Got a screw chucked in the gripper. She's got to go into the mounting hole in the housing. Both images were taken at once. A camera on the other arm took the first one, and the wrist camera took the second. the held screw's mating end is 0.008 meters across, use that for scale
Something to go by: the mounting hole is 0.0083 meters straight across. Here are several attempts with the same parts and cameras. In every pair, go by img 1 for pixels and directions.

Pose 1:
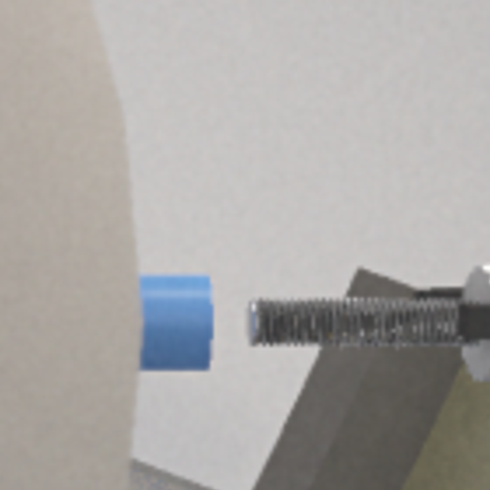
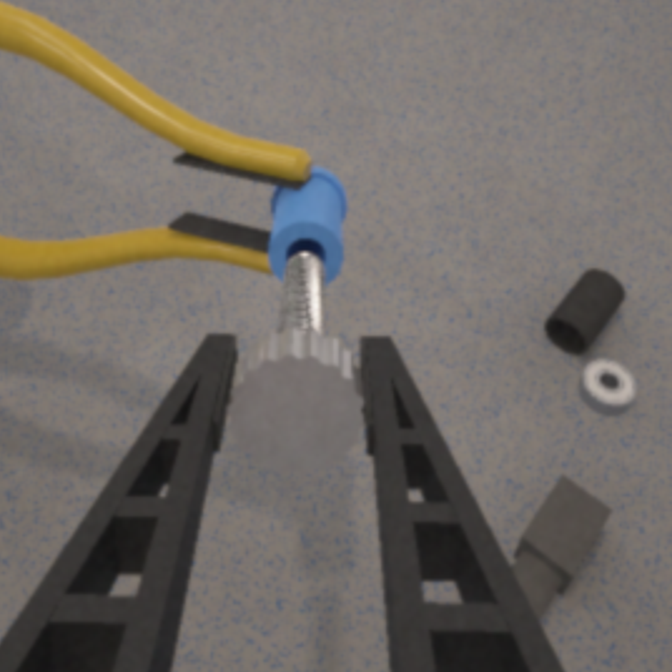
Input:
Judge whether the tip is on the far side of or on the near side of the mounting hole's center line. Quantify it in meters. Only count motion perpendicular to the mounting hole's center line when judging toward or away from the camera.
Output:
0.0000 m

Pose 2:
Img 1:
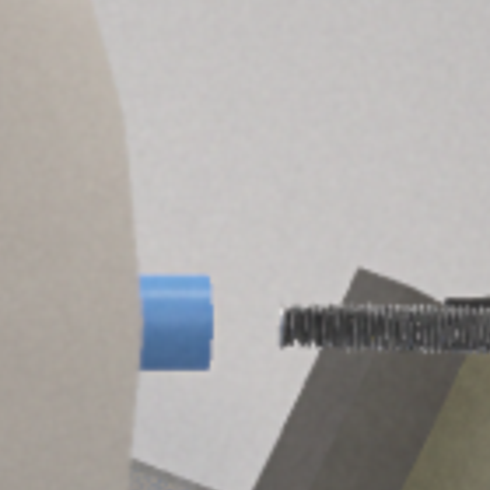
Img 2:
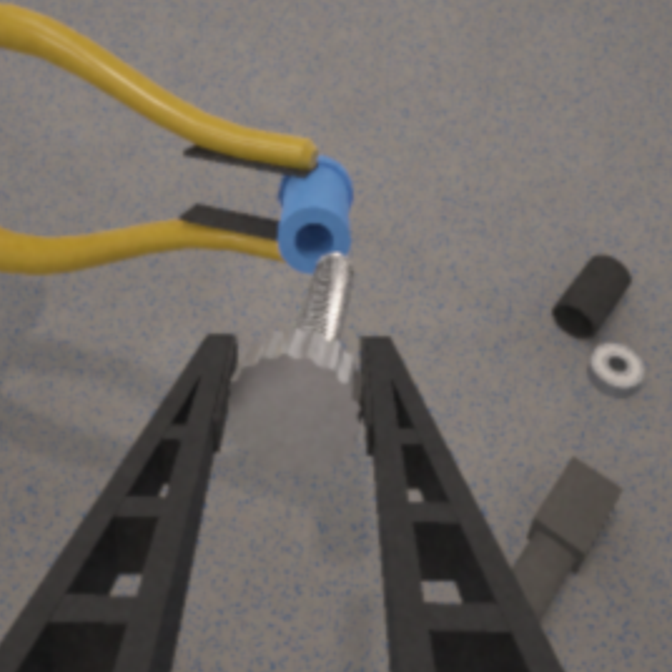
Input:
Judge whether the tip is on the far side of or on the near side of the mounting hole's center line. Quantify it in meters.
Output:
0.0044 m to the far side

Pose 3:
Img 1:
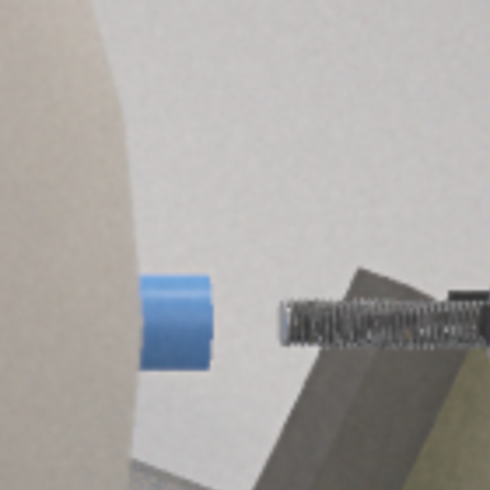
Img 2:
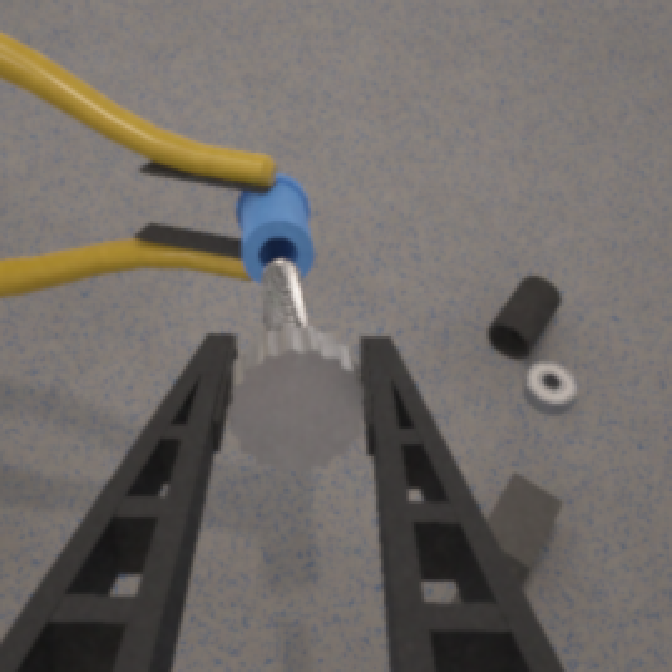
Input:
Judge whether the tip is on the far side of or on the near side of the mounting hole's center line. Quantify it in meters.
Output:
0.0001 m to the far side

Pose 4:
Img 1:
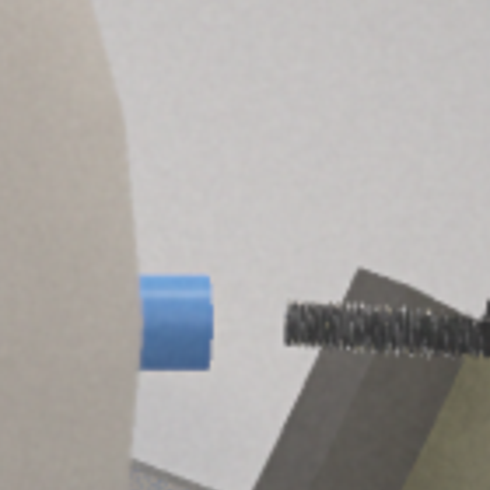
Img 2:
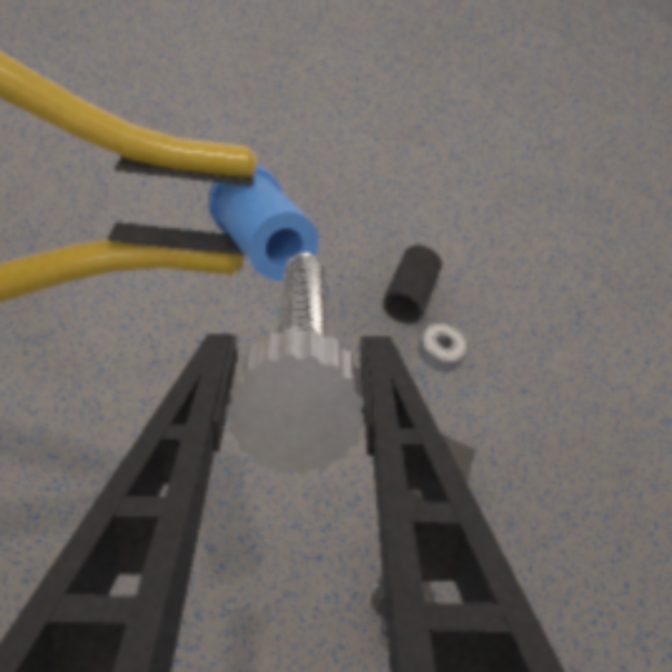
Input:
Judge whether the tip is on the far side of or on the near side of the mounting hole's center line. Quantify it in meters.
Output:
0.0001 m to the near side
